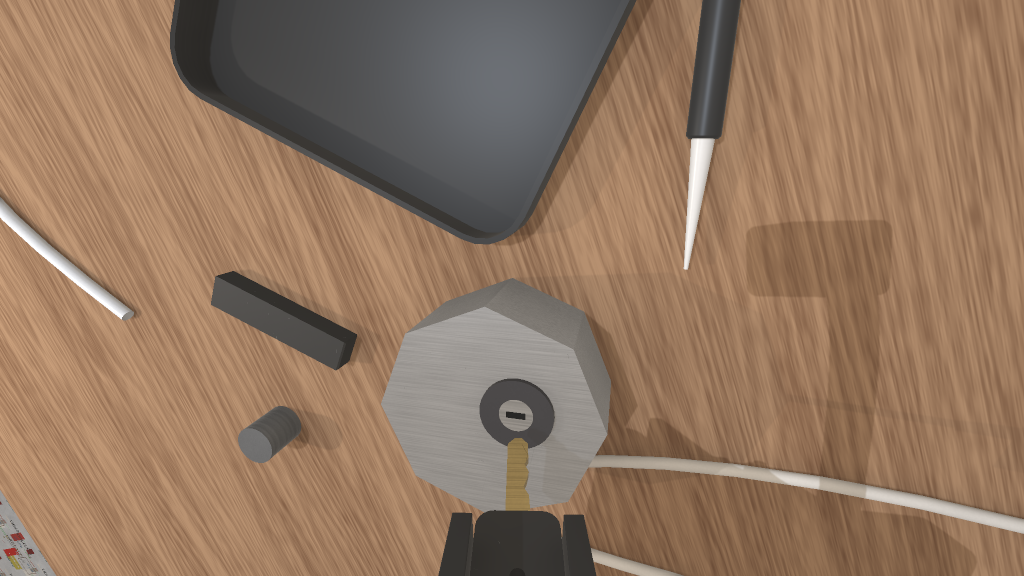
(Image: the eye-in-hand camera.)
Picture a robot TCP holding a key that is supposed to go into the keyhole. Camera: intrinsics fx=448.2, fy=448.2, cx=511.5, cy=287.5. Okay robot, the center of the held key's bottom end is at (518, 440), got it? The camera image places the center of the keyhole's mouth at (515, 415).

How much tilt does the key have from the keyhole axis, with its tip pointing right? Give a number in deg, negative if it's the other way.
-14
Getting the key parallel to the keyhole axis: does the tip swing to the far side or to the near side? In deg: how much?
3 degrees to the far side
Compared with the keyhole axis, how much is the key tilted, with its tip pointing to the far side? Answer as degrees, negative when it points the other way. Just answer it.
-3
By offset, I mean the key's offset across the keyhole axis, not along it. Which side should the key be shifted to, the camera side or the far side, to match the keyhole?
The camera side, 1.6 mm.
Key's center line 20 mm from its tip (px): (518, 485)
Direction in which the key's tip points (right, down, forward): [0.02, -0.40, 0.92]
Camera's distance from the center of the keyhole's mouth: 17.7 cm
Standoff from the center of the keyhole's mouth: 11.0 mm
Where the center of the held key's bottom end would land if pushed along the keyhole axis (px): (524, 423)
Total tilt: 15 degrees
